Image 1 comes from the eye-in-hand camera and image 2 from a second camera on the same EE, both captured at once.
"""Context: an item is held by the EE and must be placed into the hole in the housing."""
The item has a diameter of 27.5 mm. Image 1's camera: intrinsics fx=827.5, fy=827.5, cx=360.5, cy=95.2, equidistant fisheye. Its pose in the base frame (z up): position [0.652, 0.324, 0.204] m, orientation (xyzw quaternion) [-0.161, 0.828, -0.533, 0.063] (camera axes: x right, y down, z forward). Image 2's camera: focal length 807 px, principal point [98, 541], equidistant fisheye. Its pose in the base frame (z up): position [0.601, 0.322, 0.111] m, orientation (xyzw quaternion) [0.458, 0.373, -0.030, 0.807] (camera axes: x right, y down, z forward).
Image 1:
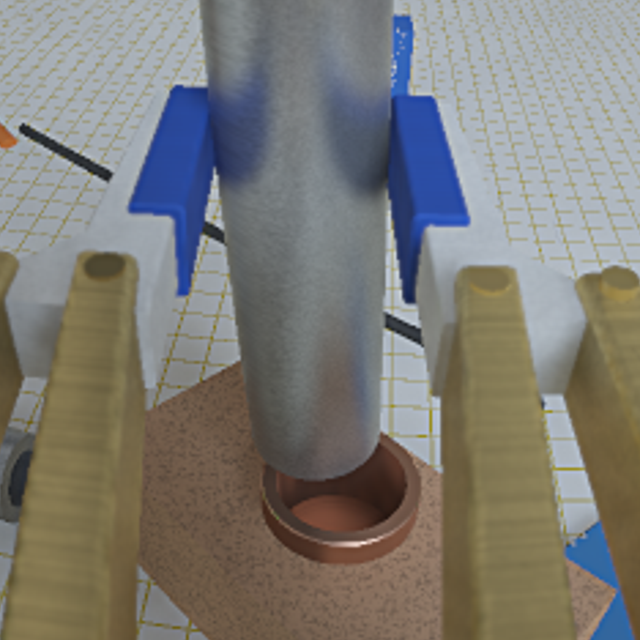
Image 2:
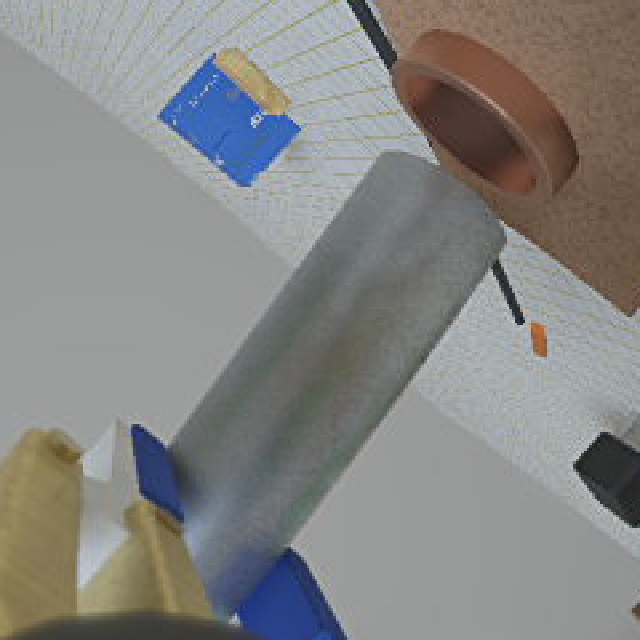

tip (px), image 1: [315, 427]
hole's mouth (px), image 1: [341, 480]
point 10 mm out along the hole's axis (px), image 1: [344, 451]
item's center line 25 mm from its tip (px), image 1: [311, 351]
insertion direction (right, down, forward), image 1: [-0.07, 0.90, 0.42]
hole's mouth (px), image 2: [469, 135]
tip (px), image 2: [441, 201]
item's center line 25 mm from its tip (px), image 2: [365, 308]
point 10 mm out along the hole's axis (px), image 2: [434, 175]
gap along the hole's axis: 1.1 cm
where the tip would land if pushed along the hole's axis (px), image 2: [476, 161]
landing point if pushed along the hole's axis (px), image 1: [314, 458]

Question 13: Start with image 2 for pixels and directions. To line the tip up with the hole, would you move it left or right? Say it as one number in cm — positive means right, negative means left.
-0.4

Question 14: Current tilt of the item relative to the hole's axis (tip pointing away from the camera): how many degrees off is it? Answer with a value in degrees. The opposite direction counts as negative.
+4

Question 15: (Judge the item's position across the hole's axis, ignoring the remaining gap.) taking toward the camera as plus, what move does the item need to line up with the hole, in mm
+8 mm
